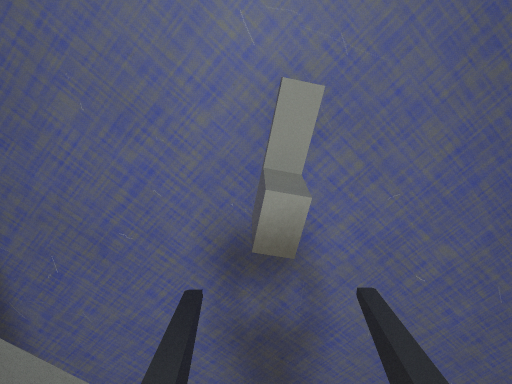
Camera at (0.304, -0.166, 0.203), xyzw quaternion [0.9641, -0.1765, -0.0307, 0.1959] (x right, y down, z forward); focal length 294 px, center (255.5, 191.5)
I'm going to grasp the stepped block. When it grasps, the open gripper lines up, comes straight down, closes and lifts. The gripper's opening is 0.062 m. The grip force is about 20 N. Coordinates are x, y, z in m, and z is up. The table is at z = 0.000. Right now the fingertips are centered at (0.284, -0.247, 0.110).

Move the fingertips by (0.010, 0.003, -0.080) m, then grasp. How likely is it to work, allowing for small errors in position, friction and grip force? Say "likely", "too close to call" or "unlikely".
likely

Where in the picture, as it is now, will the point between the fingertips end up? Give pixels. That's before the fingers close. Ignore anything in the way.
(282, 196)
